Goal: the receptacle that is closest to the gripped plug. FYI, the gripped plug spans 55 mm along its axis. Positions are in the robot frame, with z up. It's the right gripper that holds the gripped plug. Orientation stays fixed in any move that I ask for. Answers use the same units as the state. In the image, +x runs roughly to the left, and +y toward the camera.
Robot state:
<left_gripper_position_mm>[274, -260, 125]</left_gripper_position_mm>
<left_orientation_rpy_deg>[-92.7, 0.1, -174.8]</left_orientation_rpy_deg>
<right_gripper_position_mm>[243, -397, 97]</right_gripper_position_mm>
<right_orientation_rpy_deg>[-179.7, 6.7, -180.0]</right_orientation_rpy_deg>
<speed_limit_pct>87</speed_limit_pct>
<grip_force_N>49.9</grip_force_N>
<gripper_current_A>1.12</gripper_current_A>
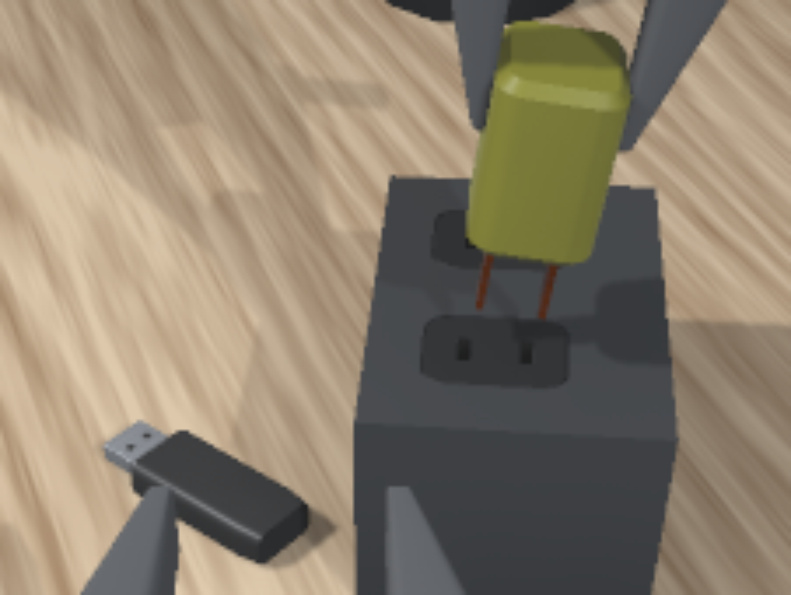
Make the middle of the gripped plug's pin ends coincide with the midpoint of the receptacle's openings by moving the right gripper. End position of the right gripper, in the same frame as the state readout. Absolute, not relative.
[246, -392, 89]
